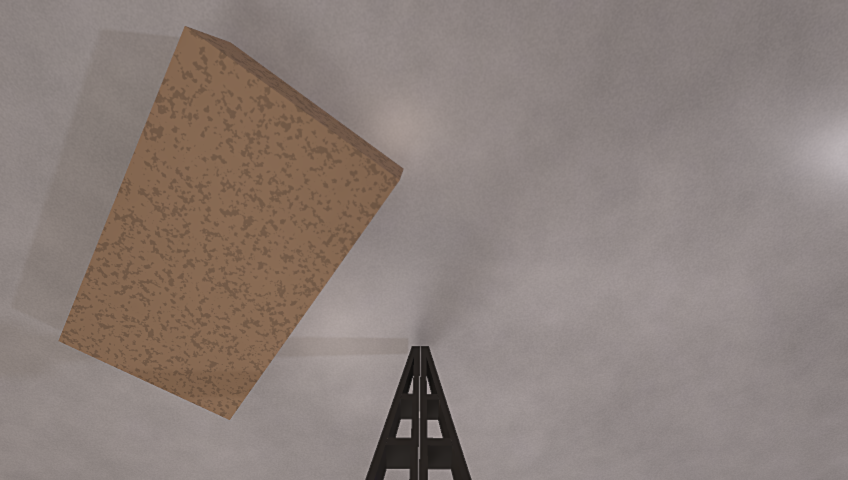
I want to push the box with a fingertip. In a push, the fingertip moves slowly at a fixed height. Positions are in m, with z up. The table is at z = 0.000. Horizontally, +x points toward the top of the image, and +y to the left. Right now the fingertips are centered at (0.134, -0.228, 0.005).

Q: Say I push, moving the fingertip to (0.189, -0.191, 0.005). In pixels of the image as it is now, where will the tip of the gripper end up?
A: (312, 226)

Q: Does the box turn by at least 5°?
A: Yes
